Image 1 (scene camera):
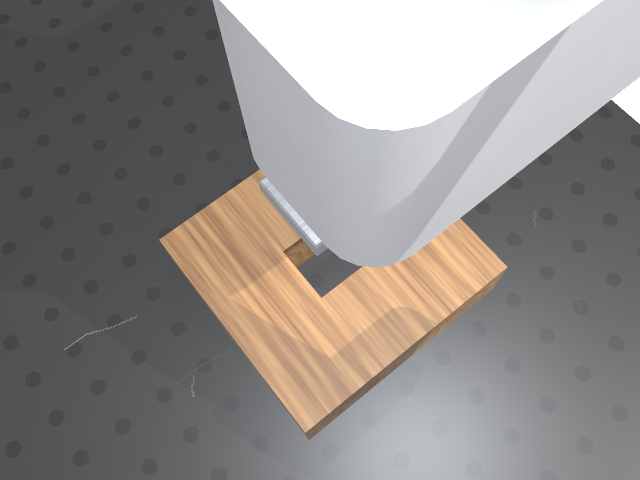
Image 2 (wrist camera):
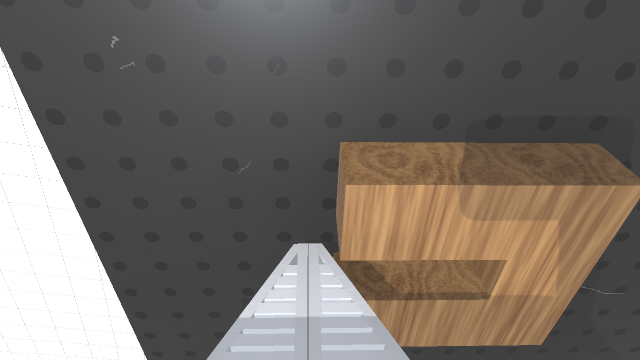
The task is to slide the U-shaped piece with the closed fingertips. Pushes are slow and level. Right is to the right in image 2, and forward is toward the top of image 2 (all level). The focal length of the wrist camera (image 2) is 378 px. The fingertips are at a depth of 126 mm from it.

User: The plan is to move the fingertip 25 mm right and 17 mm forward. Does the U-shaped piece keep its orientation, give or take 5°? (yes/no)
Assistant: no
